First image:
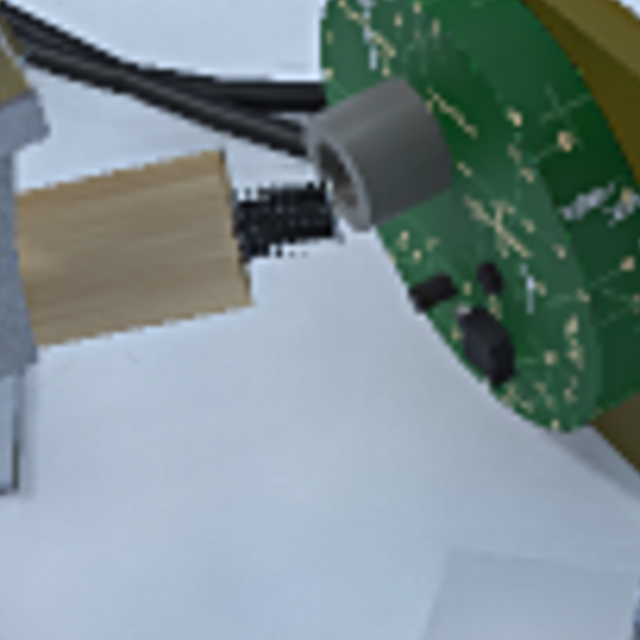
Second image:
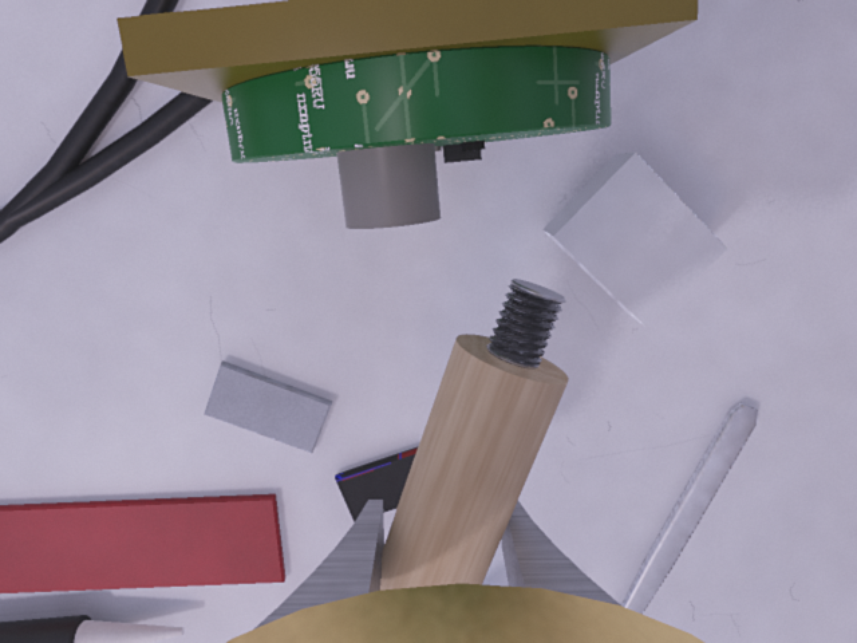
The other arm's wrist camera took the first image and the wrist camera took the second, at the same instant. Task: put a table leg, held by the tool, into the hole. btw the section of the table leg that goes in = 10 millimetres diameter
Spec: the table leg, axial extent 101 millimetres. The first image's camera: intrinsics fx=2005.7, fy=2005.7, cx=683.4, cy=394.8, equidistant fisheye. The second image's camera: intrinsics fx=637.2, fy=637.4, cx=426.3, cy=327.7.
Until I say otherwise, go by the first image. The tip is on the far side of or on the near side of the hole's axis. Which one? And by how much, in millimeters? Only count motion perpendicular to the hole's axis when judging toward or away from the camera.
30.2 mm to the near side
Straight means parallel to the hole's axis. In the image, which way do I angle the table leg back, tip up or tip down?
Tip up
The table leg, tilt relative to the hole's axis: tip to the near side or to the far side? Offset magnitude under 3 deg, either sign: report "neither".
near side
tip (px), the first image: (336, 207)
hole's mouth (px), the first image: (337, 176)
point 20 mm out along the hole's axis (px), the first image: (215, 239)
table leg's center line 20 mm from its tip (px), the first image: (181, 238)
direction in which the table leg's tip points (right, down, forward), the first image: [0.97, -0.20, 0.15]
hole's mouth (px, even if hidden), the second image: (393, 222)
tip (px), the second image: (538, 288)
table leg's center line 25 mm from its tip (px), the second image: (488, 420)
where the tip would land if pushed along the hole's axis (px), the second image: (535, 219)
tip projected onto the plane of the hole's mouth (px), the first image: (411, 167)
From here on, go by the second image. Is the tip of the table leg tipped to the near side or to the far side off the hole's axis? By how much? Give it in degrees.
1 deg to the far side
